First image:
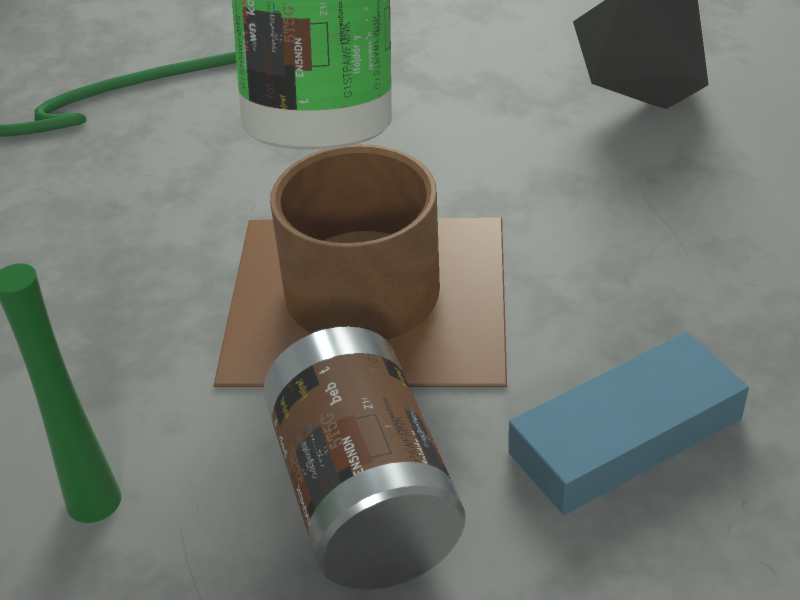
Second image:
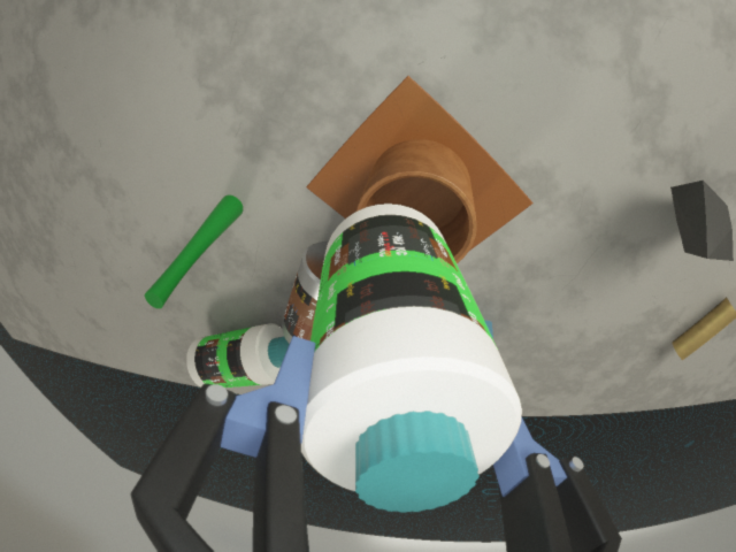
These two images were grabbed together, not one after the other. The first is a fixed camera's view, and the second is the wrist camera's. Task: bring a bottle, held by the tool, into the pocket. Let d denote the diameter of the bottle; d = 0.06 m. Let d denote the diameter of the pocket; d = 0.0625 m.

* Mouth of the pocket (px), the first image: [353, 192]
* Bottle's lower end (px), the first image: [317, 124]
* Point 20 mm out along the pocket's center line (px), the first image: [349, 154]
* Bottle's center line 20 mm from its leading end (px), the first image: [314, 76]
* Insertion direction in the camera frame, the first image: [0.05, 0.73, 0.68]
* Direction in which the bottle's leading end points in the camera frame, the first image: [0.01, 0.88, 0.47]
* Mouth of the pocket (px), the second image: [415, 228]
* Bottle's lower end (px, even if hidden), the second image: [386, 261]
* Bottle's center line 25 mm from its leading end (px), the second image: [390, 286]
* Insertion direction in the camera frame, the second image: [0.16, -0.62, 0.77]
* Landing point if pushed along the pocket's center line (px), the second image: [394, 221]
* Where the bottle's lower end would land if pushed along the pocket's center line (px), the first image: [325, 200]

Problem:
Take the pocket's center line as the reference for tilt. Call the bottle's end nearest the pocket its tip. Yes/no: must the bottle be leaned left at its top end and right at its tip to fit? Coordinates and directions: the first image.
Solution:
yes

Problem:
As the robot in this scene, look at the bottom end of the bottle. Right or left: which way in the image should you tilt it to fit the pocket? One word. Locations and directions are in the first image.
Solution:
right

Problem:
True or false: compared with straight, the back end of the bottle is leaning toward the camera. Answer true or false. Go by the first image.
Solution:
false

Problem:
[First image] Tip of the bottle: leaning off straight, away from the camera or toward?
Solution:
Toward

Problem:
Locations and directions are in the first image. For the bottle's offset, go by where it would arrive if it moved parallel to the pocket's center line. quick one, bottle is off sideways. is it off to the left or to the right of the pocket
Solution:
to the left

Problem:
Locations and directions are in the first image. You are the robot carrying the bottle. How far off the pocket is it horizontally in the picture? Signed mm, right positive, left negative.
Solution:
-12.0 mm

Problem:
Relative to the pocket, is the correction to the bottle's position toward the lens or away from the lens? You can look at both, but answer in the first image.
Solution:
Away from the lens

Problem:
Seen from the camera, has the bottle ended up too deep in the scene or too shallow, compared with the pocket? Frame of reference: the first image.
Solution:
Too shallow

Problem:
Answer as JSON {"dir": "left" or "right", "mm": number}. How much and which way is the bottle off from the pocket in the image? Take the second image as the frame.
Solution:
{"dir": "left", "mm": 12.3}

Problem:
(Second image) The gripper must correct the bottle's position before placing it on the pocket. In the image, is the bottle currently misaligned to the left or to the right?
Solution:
To the left
